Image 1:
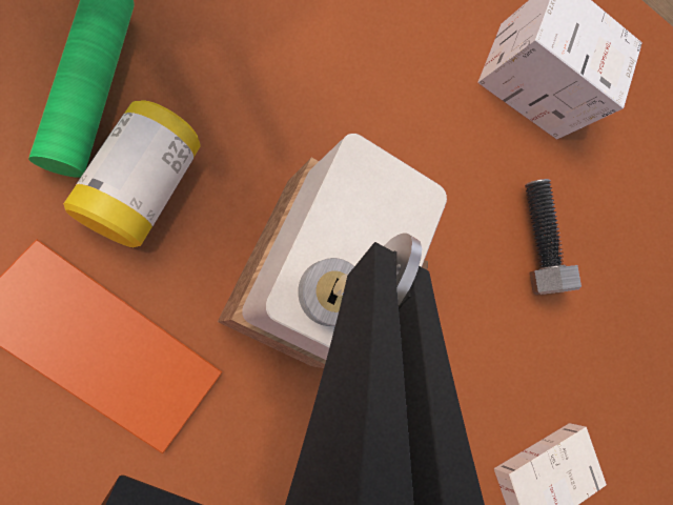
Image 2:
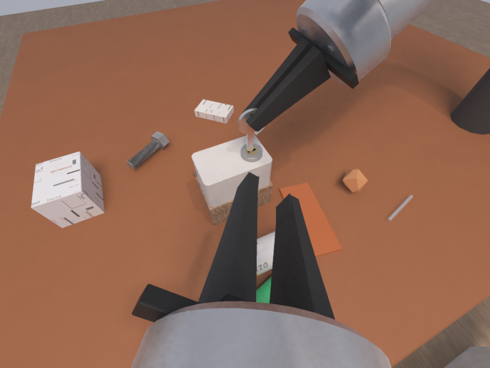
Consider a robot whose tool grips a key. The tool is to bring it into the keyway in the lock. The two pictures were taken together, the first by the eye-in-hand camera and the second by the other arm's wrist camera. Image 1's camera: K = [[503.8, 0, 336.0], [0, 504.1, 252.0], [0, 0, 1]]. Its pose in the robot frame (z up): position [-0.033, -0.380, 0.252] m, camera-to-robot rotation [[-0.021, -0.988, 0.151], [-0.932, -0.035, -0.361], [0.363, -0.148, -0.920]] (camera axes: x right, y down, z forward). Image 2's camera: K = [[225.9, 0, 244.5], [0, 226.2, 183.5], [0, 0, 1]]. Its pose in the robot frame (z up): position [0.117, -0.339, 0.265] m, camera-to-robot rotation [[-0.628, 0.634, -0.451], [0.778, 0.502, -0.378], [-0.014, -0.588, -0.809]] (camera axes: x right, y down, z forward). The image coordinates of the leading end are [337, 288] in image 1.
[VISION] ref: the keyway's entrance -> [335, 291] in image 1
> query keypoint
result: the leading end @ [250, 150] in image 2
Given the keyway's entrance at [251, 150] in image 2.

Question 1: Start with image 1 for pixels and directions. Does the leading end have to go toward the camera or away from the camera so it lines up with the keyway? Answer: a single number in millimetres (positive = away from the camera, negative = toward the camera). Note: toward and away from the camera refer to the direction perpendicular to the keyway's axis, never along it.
-1

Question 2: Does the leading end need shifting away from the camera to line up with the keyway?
no

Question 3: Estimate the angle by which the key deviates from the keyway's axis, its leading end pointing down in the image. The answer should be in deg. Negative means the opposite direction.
0

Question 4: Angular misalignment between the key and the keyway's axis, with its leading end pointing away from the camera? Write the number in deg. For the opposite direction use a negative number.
0
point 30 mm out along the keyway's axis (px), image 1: [372, 283]
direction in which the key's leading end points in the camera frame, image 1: [-0.36, 0.15, 0.92]
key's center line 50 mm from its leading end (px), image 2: [251, 111]
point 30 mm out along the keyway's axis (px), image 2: [251, 128]
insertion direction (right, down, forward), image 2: [0.01, 0.59, 0.81]
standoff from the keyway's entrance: 0 mm
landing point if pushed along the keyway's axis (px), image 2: [250, 150]
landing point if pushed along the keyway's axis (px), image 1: [336, 288]
